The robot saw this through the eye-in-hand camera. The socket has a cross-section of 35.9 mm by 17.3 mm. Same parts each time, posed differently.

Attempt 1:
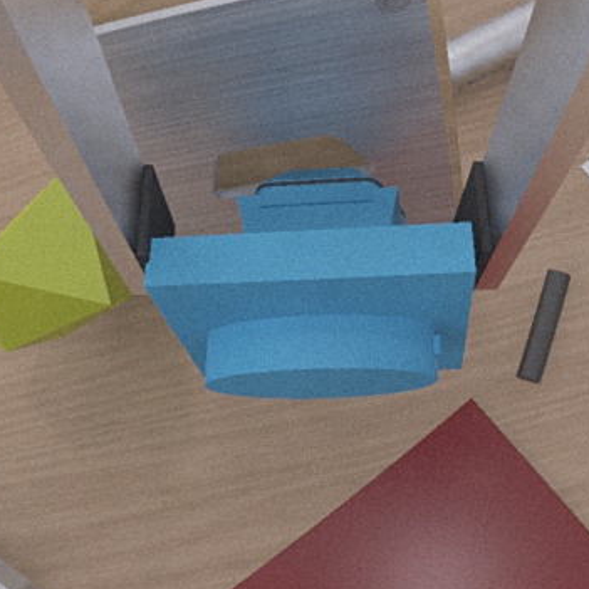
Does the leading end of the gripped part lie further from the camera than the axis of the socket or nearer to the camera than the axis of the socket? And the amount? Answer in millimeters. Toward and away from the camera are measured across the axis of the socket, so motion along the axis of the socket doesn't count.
3.0 mm further
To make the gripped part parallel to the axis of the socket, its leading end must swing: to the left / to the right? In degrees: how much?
4° left
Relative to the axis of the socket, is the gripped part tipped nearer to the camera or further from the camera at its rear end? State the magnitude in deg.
5° nearer
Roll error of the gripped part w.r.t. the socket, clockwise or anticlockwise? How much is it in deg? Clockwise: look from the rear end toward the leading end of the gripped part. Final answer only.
6° clockwise
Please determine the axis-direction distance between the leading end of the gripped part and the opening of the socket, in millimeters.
3.3

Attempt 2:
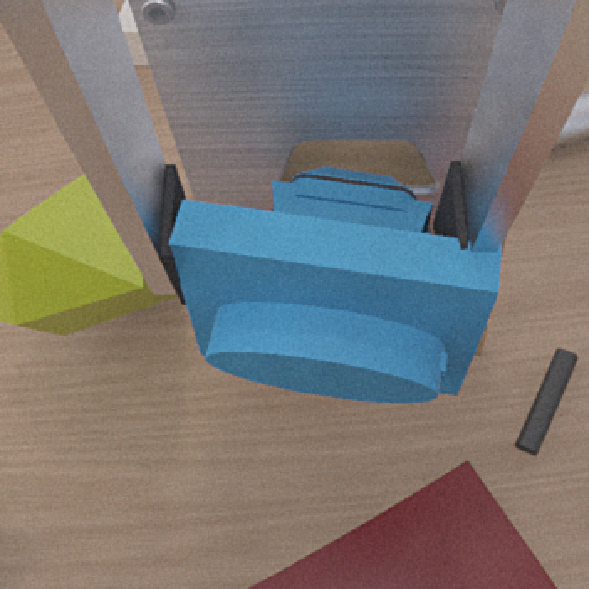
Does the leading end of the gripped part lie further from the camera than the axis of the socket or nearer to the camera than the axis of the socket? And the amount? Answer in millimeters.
0.1 mm further
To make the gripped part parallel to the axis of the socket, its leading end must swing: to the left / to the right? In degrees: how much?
7° left
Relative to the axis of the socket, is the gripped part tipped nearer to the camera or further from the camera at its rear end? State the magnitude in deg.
0°
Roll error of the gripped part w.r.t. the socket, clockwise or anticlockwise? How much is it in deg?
5° clockwise
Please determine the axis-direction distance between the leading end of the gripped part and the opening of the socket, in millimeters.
5.0

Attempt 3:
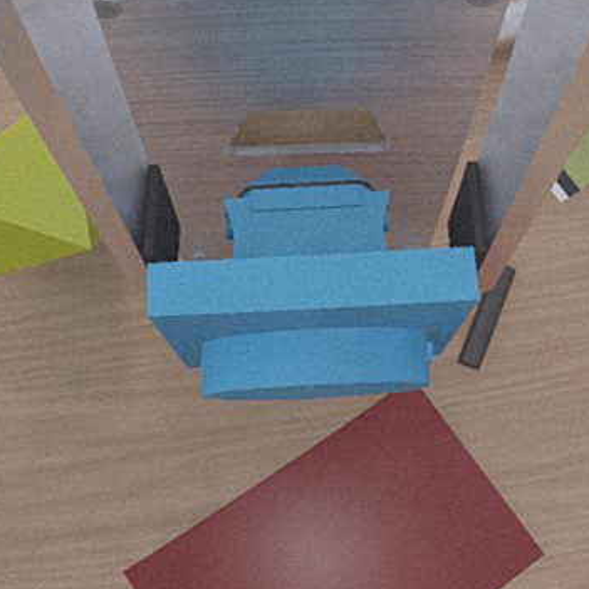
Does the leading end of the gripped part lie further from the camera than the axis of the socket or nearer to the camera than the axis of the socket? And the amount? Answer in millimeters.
1.9 mm further
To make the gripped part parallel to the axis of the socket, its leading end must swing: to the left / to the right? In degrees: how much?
1° right
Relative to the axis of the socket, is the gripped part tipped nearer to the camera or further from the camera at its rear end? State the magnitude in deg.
2° further
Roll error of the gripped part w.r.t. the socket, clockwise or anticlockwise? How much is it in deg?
0°
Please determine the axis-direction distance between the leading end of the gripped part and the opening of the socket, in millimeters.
10.0

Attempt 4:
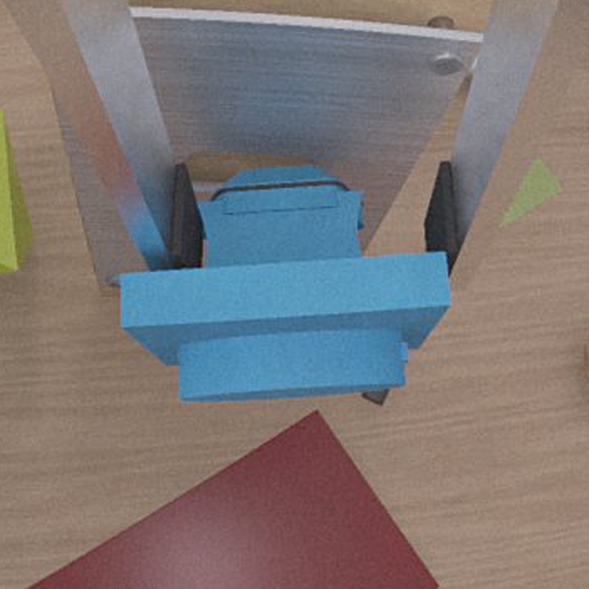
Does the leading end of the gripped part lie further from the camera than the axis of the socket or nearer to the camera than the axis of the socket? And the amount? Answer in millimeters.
4.6 mm nearer
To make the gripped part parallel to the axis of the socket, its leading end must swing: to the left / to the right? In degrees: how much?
3° right
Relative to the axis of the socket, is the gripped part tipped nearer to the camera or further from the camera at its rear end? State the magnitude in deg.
5° further
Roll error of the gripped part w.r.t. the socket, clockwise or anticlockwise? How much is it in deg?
9° anticlockwise
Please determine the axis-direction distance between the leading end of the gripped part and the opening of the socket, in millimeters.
3.0

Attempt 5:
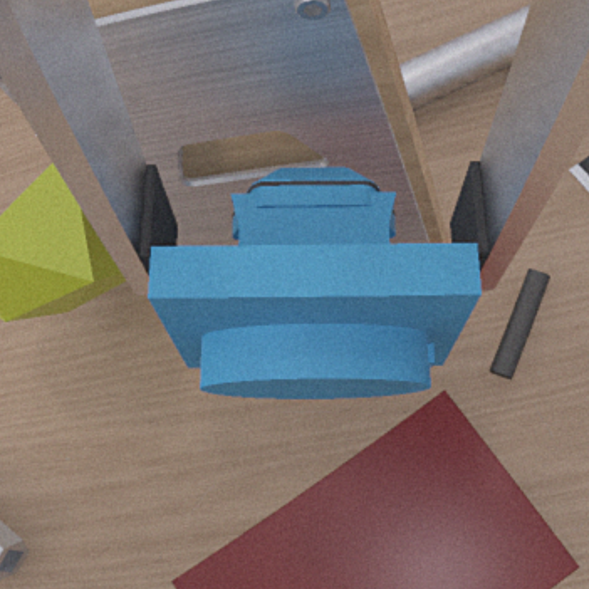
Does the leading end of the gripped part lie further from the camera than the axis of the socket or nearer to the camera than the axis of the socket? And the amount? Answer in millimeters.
10.7 mm nearer
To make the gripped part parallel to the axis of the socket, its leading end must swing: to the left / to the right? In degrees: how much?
0°
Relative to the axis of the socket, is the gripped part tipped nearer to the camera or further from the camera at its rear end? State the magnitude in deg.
1° further
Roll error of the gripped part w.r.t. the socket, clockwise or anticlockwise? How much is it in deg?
15° clockwise
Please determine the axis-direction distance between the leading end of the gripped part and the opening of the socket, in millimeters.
11.2

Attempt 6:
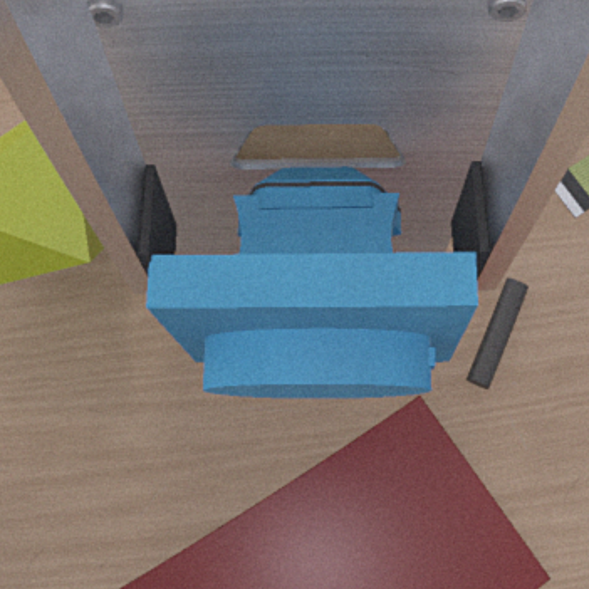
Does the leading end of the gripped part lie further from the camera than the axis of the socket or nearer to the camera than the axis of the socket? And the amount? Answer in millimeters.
8.2 mm further
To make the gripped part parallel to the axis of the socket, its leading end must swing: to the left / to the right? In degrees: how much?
1° left
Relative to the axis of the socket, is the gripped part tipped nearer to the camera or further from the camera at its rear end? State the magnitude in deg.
1° further
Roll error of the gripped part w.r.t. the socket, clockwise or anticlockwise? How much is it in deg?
3° anticlockwise
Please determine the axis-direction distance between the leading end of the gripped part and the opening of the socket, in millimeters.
3.0

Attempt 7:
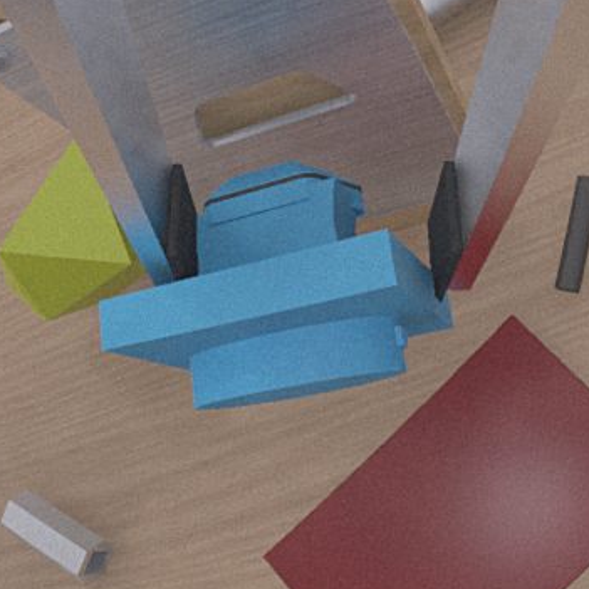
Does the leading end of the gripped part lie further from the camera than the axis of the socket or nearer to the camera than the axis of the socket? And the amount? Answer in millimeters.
3.3 mm further
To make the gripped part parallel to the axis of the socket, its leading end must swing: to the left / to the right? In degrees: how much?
0°
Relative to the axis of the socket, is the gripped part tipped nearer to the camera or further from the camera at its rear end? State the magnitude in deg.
3° further
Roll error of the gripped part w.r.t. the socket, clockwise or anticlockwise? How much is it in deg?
0°
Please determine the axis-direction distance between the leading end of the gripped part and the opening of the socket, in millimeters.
15.6
